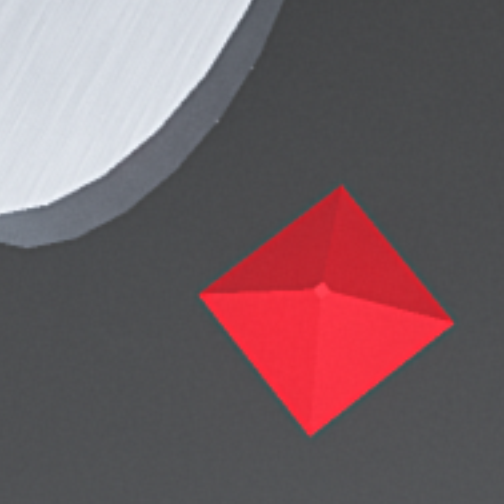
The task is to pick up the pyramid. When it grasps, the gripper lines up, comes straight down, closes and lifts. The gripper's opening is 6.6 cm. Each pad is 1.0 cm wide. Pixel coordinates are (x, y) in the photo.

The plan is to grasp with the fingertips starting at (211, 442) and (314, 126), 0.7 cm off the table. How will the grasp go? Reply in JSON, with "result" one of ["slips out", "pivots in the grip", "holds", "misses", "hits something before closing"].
{"result": "slips out"}
